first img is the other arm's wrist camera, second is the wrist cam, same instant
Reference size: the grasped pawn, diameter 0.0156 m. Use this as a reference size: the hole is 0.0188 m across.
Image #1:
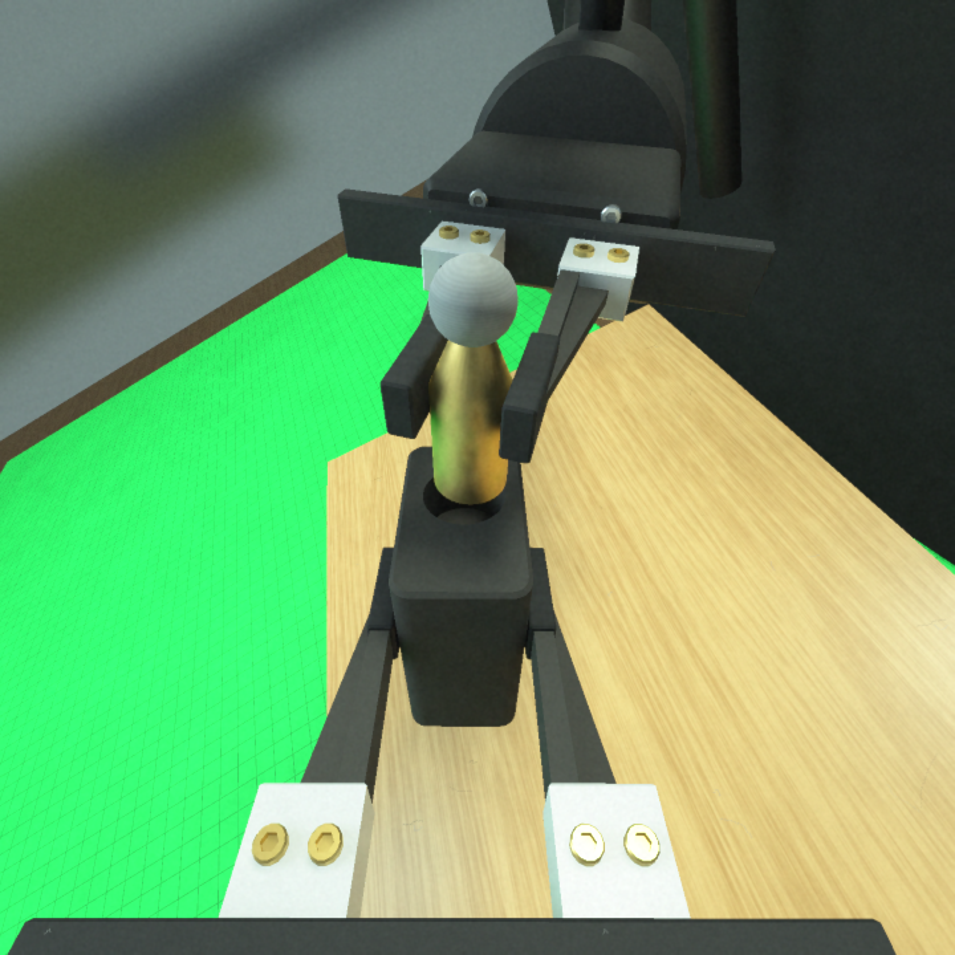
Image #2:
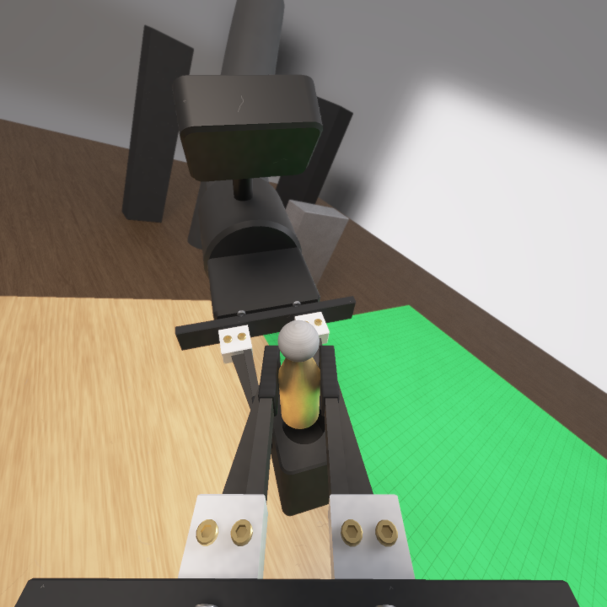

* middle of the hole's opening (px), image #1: (464, 494)
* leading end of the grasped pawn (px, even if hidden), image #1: (470, 477)
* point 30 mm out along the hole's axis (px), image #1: (462, 379)
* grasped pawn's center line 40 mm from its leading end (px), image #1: (473, 308)
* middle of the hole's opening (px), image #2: (303, 422)
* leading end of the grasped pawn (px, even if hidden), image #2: (300, 412)
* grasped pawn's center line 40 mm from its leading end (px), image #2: (298, 343)
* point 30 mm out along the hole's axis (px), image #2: (306, 382)
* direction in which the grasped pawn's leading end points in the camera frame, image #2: [0.01, 0.80, 0.60]
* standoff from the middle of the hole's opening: 6.4 mm
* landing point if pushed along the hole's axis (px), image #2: (299, 419)
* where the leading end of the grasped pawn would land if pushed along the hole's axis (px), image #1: (470, 499)
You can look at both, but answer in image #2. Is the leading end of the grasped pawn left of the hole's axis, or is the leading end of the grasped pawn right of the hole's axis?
left
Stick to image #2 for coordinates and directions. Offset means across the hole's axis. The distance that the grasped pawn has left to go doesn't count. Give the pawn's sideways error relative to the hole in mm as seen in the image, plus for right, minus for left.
-1.8 mm
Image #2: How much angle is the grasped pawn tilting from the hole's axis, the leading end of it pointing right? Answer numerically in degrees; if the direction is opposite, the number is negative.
2
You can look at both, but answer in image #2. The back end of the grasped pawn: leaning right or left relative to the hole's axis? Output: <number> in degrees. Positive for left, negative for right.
2
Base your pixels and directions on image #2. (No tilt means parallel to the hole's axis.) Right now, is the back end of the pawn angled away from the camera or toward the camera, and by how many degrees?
Away from the camera, 5 degrees
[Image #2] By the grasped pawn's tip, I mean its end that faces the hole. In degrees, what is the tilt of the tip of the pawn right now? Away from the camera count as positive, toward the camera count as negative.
-5°
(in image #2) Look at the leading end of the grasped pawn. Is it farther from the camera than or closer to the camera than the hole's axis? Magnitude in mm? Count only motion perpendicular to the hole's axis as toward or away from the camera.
farther, 1.0 mm
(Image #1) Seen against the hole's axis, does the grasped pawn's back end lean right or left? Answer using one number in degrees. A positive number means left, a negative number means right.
-1
